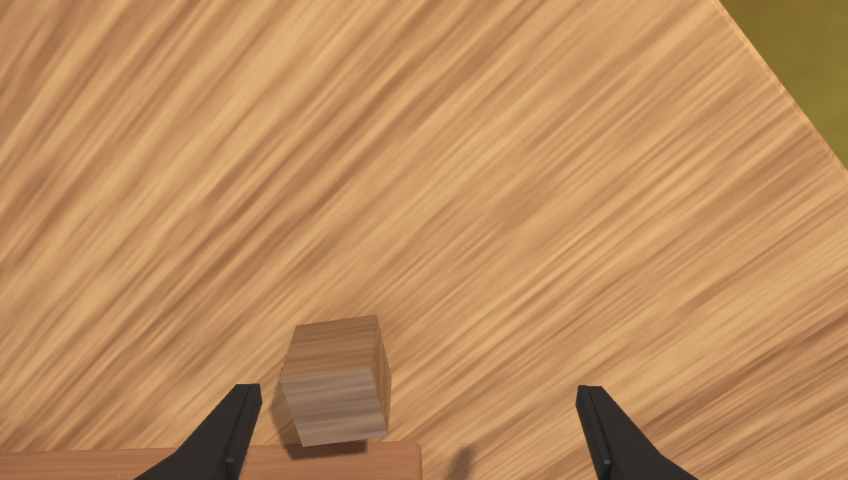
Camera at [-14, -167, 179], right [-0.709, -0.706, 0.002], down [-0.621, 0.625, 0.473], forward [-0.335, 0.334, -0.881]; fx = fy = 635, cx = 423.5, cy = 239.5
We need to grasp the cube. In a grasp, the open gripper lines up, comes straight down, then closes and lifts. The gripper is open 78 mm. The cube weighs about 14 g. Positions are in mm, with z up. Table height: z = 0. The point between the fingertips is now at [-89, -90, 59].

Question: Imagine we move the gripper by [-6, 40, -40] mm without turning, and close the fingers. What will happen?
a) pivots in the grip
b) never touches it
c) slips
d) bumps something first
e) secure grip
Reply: e

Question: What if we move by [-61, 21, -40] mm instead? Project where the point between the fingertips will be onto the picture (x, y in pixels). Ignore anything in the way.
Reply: [501, 441]

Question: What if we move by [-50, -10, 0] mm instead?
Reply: [577, 472]
